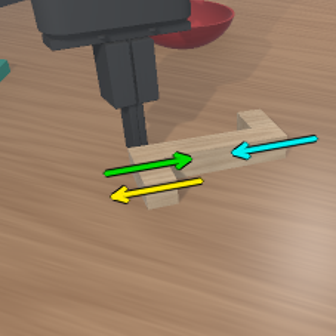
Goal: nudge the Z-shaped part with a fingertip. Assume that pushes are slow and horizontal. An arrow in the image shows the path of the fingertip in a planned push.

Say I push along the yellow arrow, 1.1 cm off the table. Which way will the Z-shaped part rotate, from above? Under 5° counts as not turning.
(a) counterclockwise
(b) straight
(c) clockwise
c
